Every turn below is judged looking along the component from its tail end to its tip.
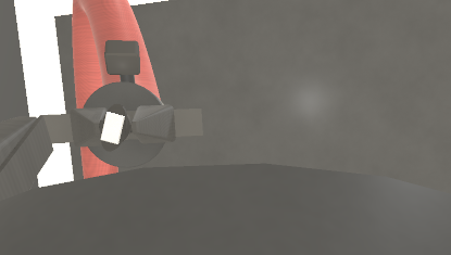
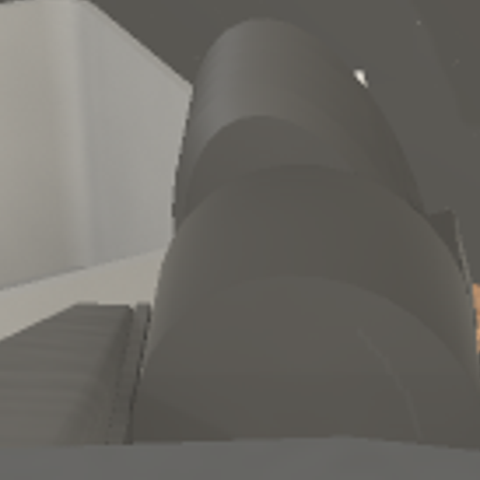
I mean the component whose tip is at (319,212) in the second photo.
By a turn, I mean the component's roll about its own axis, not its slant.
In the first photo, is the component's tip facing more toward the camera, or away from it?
Toward

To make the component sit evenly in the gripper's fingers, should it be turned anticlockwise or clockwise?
Clockwise
